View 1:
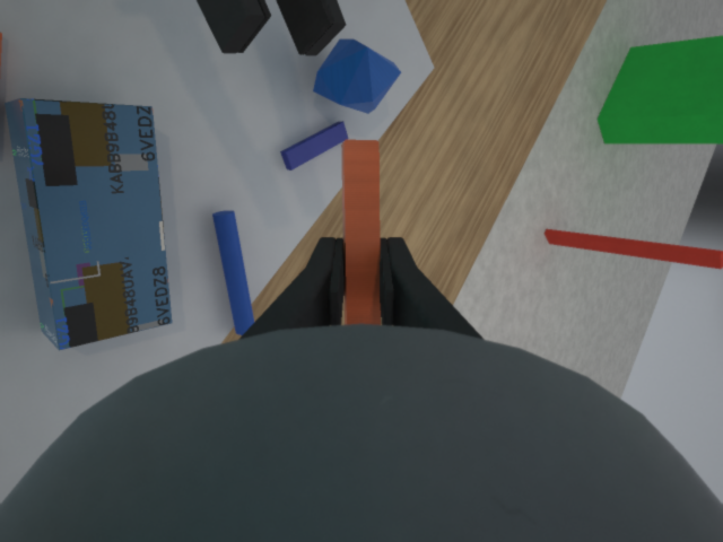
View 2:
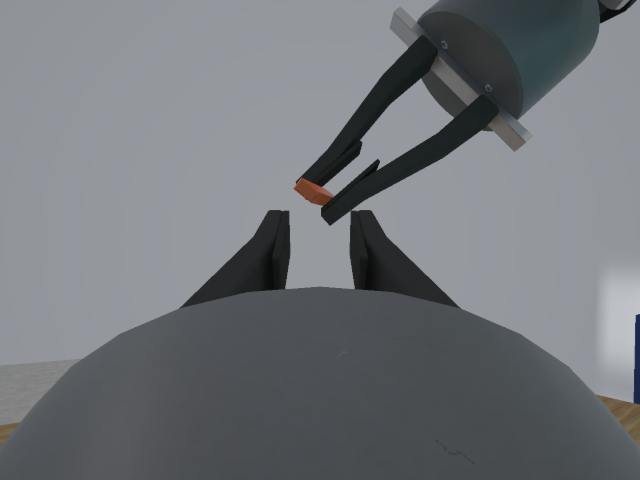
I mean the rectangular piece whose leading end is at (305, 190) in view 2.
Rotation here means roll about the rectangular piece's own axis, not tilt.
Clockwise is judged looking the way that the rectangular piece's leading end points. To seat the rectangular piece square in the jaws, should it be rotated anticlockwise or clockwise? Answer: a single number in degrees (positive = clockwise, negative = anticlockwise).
-9
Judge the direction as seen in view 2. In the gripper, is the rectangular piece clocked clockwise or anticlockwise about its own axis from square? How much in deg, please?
9° anticlockwise
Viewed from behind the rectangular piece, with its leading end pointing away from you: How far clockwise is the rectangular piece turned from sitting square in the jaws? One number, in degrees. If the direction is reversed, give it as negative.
9
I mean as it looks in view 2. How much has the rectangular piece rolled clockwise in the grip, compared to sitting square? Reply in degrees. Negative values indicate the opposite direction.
-9
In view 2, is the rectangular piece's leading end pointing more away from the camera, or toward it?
Toward
